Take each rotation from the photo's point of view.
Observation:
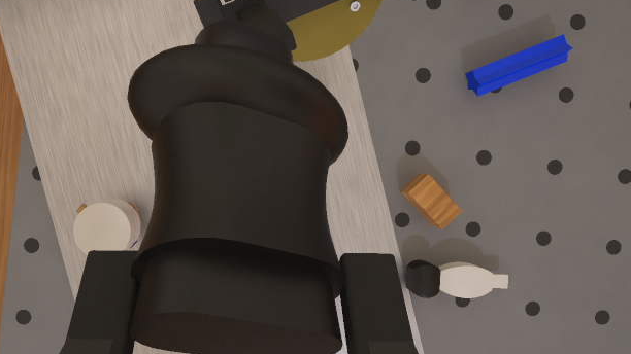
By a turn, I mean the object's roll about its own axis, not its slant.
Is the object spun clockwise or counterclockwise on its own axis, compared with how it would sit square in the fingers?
Clockwise
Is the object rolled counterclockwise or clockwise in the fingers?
Clockwise
